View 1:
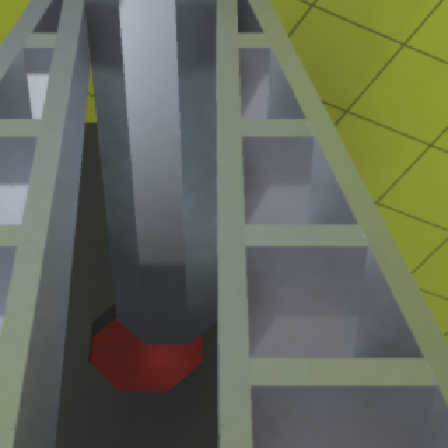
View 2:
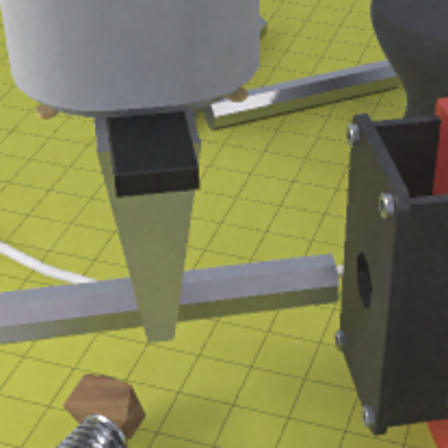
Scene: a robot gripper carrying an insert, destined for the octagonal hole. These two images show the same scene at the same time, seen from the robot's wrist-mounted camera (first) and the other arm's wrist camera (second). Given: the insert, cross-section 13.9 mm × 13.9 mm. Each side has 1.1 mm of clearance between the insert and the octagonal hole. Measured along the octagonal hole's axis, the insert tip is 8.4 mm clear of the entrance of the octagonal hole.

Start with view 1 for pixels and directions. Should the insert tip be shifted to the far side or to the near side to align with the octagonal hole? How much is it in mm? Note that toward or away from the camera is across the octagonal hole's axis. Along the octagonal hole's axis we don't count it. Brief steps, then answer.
View 1: leading end at [168, 301], octagonal hole at [146, 341]
View 2: leading end at [332, 278], octagonal hole at [364, 280]
Let g be the gap along the axis, d the offset away from view 1's camera, and s the offset to the right in view 1
s ≈ 3.4 mm
In view 1 it looks 5.0 mm out along the axis: 0.57 g + 0.82 d - 0.01 s = 5.0
In view 2 it looks 8.9 mm out along the axis: 0.97 g + 0.13 d + 0.19 s = 8.9
Solving: g = 8.5 mm, d = 0.2 mm
Answer: near side, 0.2 mm

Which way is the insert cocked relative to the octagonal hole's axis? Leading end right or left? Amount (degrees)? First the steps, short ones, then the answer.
Leading end at [168, 301]
50 mm back along its center line: [153, 28]
If it were straight, that would be at [156, 28]
The difference has a component of 2.9 px left
At about 8.96 px/mm, that's 2.9 / 8.96 = 0.3 mm
Its tail end leans asin(0.3 / 50) = 0° that way
Answer: 0°

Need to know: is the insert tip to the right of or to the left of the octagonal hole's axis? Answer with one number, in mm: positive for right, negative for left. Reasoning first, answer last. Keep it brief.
Leading end at [168, 301], octagonal hole at [146, 341]
Gap along the axis ≈ 8.4 mm
Pushed straight in, it lands at [170, 337]
Its miss has a component of 24.0 px right
Scale that way ≈ 7.02 px/mm
Offset = 24.0 / 7.02 = 3.4 mm
Answer: 3.4
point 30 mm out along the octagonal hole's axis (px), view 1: [137, 201]
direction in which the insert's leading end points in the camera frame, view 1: [0.01, 0.77, 0.64]
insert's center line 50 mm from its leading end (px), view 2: [162, 299]
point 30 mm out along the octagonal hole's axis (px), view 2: [262, 292]
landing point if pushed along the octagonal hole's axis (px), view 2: [360, 275]

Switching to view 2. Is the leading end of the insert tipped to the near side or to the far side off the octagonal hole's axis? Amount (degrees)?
0°

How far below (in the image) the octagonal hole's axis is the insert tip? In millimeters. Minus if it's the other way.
-1.7

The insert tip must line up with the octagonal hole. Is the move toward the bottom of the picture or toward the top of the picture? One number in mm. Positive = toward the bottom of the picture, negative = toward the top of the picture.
1.7
